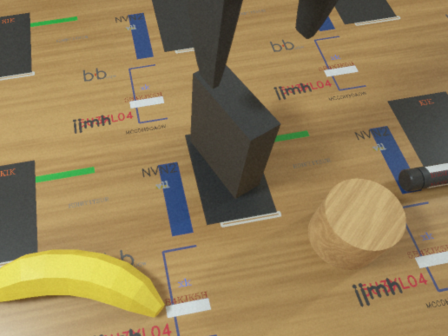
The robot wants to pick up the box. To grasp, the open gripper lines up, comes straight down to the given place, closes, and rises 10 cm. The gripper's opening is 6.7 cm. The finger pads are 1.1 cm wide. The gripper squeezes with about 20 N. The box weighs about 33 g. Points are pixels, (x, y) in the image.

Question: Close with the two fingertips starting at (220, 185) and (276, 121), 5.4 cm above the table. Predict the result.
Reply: It's held firmly, and lifts cleanly.
